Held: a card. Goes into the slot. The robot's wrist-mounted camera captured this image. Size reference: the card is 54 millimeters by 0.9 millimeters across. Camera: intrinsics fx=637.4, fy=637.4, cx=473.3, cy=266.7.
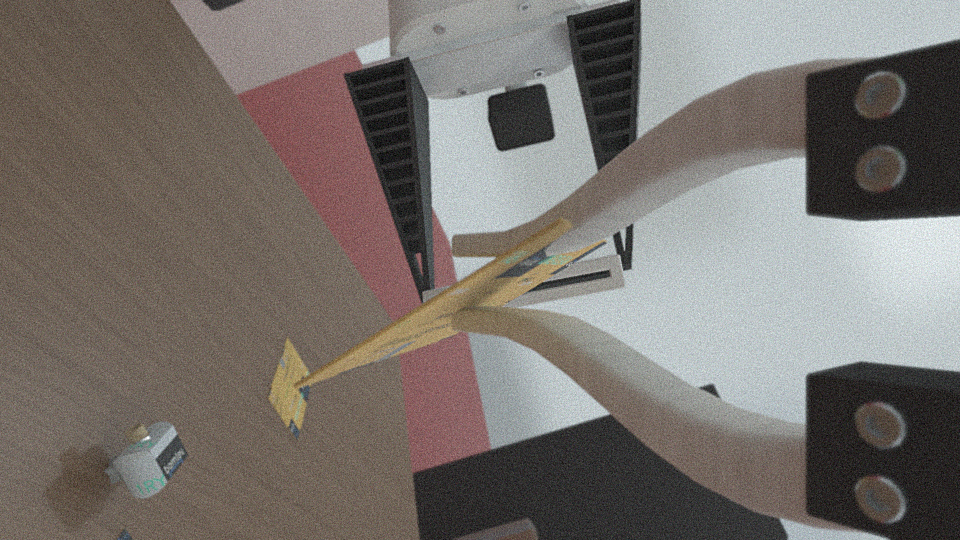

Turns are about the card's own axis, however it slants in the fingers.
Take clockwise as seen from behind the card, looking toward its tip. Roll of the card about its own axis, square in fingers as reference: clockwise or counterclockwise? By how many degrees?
counterclockwise, 31.0°
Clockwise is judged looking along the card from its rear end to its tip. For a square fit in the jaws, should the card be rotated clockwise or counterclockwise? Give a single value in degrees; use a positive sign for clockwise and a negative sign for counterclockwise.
31.0
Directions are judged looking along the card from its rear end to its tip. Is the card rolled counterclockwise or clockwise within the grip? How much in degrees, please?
counterclockwise, 31.0°
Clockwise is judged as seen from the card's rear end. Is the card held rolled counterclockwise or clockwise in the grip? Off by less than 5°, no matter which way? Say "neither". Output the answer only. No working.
counterclockwise
